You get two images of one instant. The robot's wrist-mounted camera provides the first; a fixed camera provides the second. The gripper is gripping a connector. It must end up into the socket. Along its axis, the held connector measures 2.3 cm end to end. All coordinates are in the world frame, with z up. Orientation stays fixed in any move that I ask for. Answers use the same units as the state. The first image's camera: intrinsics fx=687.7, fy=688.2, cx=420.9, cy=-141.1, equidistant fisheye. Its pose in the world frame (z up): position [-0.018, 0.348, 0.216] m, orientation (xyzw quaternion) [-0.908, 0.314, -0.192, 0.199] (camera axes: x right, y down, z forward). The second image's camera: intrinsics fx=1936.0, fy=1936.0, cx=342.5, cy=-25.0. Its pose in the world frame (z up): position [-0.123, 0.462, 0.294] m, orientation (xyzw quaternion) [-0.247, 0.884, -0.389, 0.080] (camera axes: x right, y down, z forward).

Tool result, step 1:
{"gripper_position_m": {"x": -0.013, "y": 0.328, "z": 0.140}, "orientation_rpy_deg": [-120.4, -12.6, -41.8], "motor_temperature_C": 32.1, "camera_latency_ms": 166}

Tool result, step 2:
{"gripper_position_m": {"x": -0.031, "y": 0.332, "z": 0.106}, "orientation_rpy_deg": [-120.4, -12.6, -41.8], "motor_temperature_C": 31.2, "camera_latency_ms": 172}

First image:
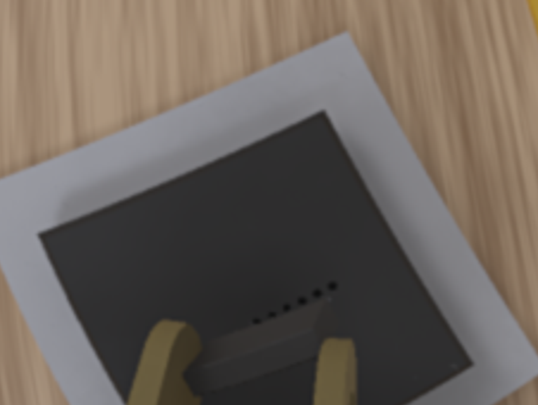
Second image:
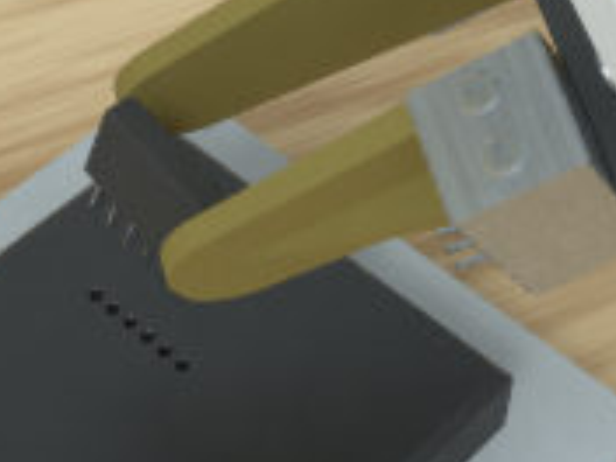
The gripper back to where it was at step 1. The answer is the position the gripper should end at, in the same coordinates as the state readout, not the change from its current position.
{"x": -0.013, "y": 0.328, "z": 0.140}
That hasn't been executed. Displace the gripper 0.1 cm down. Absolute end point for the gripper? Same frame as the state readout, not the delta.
{"x": -0.031, "y": 0.332, "z": 0.105}
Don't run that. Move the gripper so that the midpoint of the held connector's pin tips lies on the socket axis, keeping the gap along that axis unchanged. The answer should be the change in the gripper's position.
{"x": 0.002, "y": -0.003, "z": 0.000}
